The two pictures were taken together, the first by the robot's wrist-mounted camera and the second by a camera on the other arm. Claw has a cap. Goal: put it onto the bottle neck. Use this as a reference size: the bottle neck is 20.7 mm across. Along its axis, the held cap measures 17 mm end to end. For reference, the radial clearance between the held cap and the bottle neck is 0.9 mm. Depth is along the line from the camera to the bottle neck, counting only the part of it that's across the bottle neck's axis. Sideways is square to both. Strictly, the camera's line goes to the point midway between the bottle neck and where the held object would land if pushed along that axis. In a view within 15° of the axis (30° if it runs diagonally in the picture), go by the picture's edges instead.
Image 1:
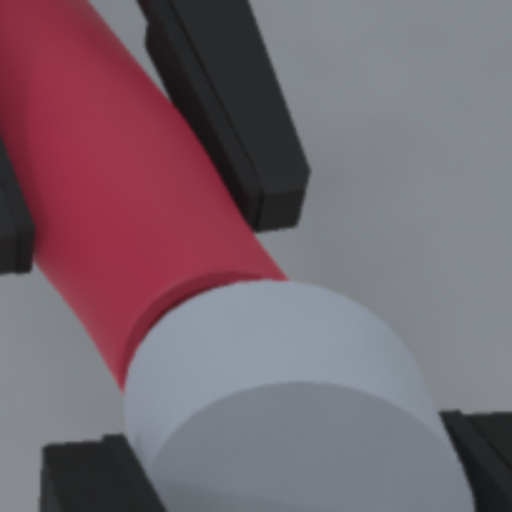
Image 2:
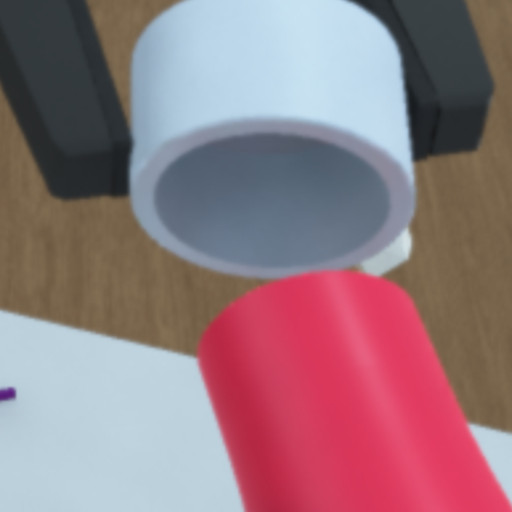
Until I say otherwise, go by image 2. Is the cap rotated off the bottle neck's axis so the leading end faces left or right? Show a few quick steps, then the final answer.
Leading end at (270, 202)
10 mm back along its center line: (266, 124)
If it were straight, that would be at (240, 128)
The difference has a component of 25.4 px right
At about 10.01 px/mm, that's 25.4 / 10.01 = 2.5 mm
Its tail end leans asin(2.5 / 10) = 14° that way, so its leading end points left
So: Left
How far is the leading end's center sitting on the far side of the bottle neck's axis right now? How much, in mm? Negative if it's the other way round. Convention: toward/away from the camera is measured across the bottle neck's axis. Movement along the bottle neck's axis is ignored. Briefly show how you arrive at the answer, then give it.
Image 2: leading end at (270, 202), bottle neck at (304, 335)
Image 1: leading end at (271, 405), bottle neck at (218, 355)
Let g be the gap along the axis, d the offset away from image 2's camera, and s the offset to the right in image 2
s ≈ 1.5 mm
In image 2 it looks 13.0 mm out along the axis: 0.84 g - 0.54 d = 13.0
In image 1 it looks 6.1 mm out along the axis: 0.65 g + 0.49 d - 0.58 s = 6.1
Solving: g = 13.3 mm, d = -3.4 mm
So: -3.4
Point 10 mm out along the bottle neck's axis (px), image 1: (258, 416)
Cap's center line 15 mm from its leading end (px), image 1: (300, 502)
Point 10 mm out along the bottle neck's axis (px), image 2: (272, 252)
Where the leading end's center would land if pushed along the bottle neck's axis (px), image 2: (312, 311)
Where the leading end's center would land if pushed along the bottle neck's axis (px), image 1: (216, 325)
